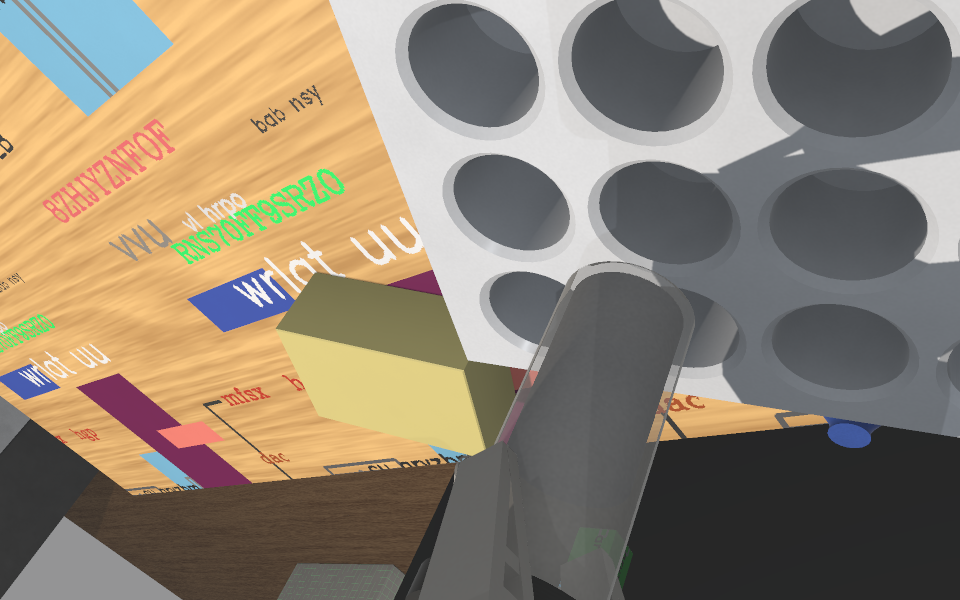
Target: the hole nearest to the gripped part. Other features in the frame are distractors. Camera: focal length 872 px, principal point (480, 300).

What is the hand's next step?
It's lined up and straight, so slide it straight in.
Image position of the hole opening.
(661, 221)
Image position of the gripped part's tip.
(629, 306)
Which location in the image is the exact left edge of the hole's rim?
(597, 199)
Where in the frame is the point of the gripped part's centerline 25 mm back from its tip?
(591, 406)
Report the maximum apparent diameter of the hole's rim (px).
137
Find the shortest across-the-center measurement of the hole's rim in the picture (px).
98
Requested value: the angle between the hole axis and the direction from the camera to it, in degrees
44
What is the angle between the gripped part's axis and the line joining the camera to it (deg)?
50
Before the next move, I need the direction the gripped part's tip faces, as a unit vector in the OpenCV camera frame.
[0.37, -0.71, 0.60]
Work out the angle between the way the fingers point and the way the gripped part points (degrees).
27
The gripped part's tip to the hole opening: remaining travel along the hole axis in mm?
25.2 mm
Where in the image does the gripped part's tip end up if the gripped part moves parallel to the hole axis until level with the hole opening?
(661, 221)
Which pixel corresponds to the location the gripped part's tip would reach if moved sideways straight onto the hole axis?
(629, 306)
